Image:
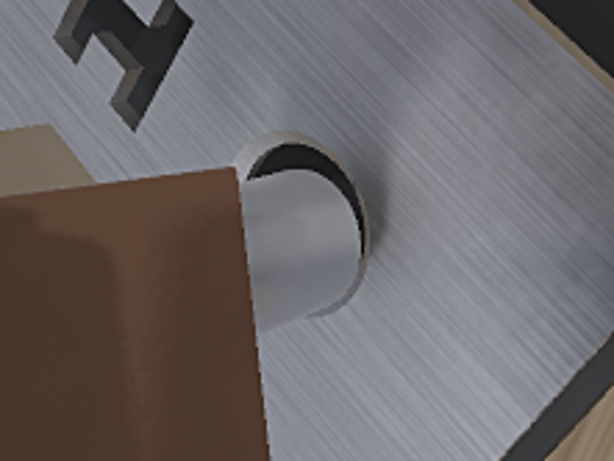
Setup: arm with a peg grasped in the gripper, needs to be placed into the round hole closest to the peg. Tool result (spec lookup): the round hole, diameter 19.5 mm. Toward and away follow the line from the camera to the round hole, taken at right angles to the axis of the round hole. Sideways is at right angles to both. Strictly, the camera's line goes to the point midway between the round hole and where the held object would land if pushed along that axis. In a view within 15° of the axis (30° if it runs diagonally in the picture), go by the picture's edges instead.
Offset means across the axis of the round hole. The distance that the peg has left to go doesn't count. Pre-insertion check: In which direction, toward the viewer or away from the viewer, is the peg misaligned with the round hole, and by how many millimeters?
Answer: Toward the viewer, 6 mm
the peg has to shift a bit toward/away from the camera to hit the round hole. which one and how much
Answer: away, 6 mm
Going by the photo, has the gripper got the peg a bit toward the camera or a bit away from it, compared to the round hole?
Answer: A bit toward the camera, 6 mm.
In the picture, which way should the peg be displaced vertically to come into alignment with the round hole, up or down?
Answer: Up
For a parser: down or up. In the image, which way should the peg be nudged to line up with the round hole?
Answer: up
